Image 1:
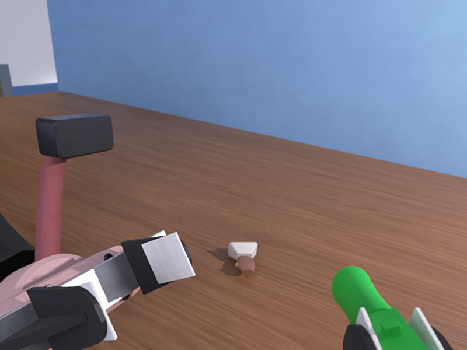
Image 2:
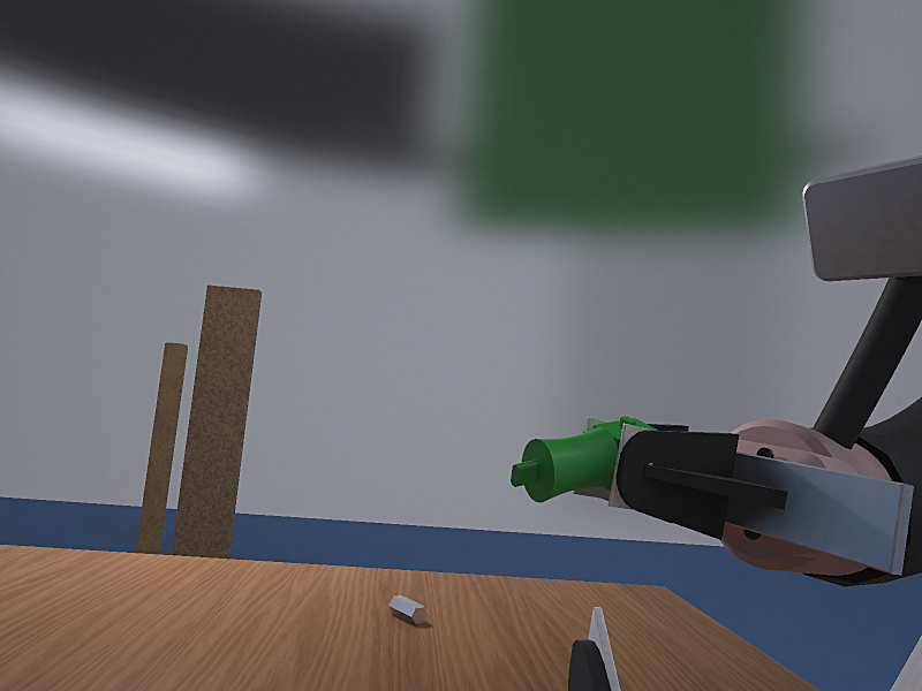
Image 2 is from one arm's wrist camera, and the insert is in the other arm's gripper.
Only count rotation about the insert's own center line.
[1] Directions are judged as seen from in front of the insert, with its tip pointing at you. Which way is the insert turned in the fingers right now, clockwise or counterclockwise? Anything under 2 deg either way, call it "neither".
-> clockwise
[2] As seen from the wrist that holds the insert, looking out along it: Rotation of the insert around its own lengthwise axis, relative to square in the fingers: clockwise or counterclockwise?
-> counterclockwise
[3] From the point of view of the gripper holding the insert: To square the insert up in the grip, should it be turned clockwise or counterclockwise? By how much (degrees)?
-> 16 deg clockwise
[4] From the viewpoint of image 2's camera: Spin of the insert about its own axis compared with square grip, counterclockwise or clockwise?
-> clockwise
